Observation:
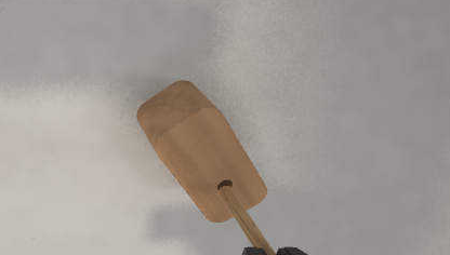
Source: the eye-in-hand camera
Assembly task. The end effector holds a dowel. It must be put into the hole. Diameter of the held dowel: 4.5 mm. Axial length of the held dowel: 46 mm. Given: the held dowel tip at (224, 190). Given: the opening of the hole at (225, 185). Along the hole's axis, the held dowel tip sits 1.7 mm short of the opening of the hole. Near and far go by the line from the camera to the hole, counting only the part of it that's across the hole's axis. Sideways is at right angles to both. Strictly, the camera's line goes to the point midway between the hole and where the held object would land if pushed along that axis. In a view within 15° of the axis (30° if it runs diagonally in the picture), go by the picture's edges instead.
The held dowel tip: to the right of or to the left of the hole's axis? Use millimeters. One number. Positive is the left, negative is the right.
1.0
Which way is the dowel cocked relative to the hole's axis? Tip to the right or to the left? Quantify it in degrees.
Right, 2°
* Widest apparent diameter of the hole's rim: 16 px
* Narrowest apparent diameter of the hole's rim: 11 px
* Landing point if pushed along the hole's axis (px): (222, 187)
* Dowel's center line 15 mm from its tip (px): (243, 219)
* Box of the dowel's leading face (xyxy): [218, 185, 231, 195]
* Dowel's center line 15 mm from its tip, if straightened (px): (246, 219)
